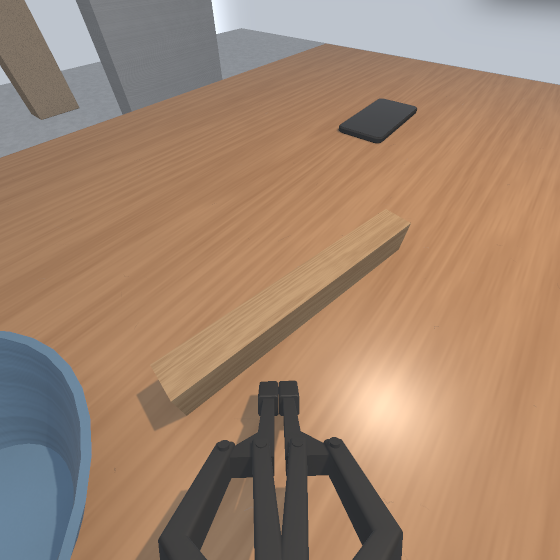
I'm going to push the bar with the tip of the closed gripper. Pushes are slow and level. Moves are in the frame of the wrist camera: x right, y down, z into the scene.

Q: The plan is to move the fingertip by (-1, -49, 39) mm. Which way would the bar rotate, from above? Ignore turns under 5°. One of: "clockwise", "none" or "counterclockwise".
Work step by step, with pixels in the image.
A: The push goes from (278, 390) to (277, 302).
In the image, it goes mostly up.
The center of mass is at (304, 293).
The push's line passes left of the center of mass.
Pushing up, left of the center of mass, turns it clockwise.
Answer: clockwise

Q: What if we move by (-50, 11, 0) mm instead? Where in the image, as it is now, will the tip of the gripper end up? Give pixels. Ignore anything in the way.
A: (194, 408)
